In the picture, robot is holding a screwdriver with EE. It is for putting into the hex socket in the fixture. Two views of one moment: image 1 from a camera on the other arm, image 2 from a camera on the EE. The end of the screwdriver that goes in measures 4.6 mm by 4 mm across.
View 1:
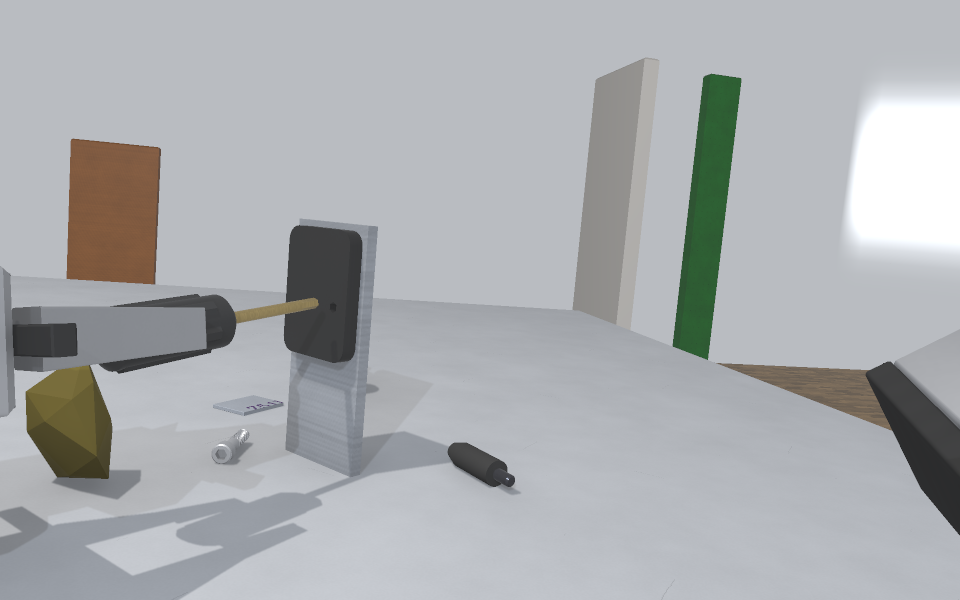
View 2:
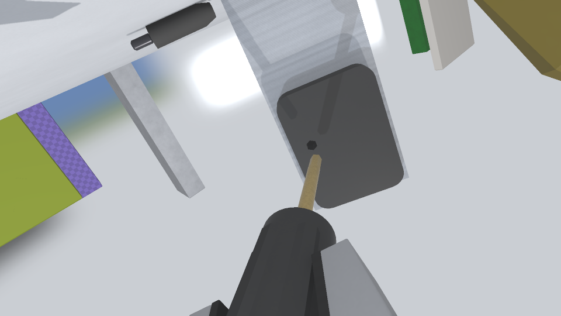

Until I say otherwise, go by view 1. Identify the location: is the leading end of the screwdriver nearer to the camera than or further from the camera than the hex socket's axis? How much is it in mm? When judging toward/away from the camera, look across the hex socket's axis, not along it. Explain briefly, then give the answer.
View 1: tip at [315, 302], hex socket at [333, 307]
View 2: tip at [316, 158], hex socket at [311, 145]
Let g be the gap along the axis, d the offset away from view 1's camera, and s the offset downward in view 1
s ≈ -2.3 mm
In view 1 it looks 7.5 mm out along the axis: 0.77 g + 0.64 d = 7.5
In view 2 it looks 0.5 mm across the axis (right is positive): 0.95 d - 0.31 s = 0.5
Solving: g = 9.9 mm, d = -0.2 mm
=> 0.2 mm nearer
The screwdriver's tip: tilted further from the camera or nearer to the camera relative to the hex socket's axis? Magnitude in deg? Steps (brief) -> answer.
If it were straight, the screwdriver would be seen about 52° from end-on
It's seen about 43° from end-on
Its rear end leans 52 - 43 = 9° nearer to the camera, so its tip points further from the camera
=> 9° further
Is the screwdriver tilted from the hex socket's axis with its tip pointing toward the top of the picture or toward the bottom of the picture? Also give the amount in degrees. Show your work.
Tip at [315, 302]
50 mm back along its center line: [223, 319]
If it were straight, that would be at [209, 306]
The difference has a component of 13.9 px toward the bottom of the picture
At about 2.66 px/mm, that's 13.9 / 2.66 = 5.2 mm
Its rear end leans asin(5.2 / 50) = 6° that way, so its tip points toward the top of the picture
=> 6° up
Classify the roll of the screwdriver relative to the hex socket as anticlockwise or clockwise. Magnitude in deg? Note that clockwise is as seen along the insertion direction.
9° anticlockwise
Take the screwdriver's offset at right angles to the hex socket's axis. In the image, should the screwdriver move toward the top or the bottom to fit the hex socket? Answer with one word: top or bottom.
bottom
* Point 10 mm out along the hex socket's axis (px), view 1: [314, 308]
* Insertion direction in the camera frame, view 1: [0.63, -0.02, 0.77]
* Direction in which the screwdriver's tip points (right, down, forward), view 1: [0.50, -0.12, 0.86]
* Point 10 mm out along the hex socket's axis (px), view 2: [313, 154]
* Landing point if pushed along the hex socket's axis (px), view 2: [313, 149]
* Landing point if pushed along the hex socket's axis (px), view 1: [333, 302]
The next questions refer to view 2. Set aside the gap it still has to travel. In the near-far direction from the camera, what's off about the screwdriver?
It's too far from the camera.
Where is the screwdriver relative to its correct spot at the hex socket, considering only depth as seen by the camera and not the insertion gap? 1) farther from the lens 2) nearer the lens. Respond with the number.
1
